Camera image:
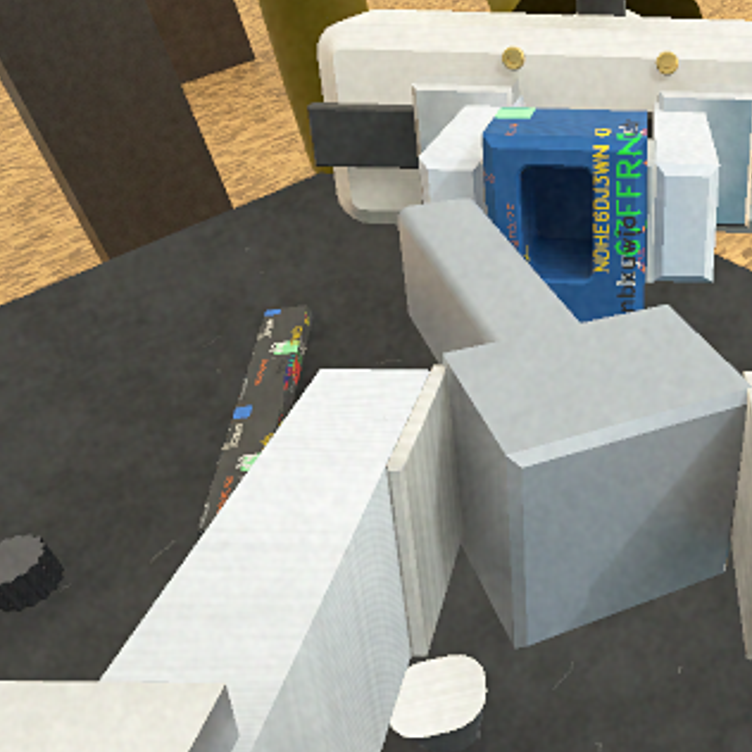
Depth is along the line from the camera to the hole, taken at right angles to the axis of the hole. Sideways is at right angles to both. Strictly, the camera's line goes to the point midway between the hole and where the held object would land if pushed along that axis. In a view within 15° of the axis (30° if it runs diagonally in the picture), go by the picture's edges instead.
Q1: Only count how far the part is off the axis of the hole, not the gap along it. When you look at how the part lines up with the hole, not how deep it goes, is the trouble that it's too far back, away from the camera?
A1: Yes
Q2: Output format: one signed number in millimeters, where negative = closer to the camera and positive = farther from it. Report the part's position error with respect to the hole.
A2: 7.3
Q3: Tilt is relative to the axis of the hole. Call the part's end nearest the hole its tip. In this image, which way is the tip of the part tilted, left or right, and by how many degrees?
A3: Left, 29 degrees
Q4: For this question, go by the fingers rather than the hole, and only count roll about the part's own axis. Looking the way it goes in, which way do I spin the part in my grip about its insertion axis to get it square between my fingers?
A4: Counterclockwise
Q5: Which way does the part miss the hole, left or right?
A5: left
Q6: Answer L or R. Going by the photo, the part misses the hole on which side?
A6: L
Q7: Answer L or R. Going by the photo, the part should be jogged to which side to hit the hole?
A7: R
